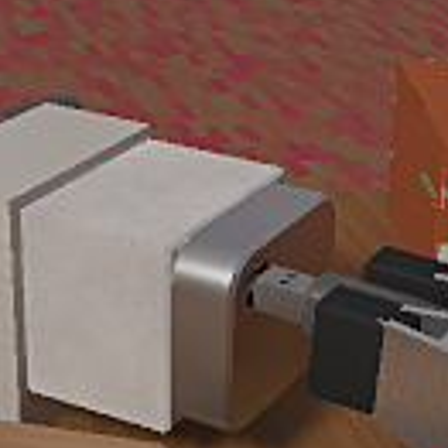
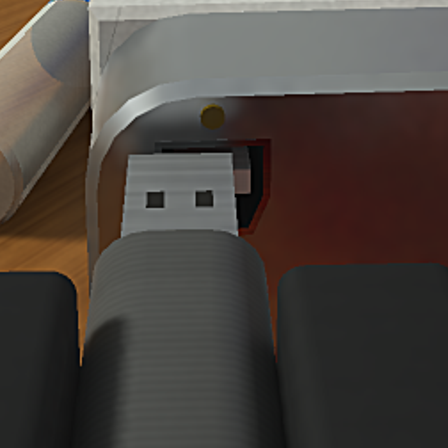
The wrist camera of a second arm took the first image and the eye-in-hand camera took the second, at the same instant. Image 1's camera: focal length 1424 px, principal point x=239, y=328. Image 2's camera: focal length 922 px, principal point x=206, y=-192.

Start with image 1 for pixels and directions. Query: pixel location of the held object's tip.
x=262, y=288

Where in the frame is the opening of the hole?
x=256, y=286

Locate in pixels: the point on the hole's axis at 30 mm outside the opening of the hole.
x=393, y=322

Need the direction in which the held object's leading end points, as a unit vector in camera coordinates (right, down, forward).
[-0.87, -0.29, 0.41]

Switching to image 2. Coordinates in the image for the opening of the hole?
x=213, y=188

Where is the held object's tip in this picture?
x=180, y=192

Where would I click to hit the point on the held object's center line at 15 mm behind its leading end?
x=179, y=345

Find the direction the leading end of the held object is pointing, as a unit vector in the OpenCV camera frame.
[-0.02, -0.24, 0.97]

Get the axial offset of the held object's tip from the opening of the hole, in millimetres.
3 mm

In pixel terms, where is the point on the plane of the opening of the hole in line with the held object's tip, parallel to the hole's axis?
x=180, y=172

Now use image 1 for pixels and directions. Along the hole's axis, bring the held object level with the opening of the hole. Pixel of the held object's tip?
x=250, y=284

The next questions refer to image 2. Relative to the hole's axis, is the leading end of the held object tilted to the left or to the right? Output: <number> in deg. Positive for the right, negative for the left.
1

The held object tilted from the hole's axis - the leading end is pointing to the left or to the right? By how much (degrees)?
right, 1°

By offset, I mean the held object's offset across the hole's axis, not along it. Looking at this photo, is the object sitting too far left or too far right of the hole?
It's sitting too far left.

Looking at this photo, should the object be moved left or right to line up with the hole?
It should be moved right.

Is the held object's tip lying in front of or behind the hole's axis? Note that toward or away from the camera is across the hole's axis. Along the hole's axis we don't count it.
in front

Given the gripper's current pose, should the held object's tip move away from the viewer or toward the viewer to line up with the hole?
away

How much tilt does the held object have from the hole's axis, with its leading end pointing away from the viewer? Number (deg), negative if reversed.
-2

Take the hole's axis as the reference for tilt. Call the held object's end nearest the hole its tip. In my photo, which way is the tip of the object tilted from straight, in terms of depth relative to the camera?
Toward the camera
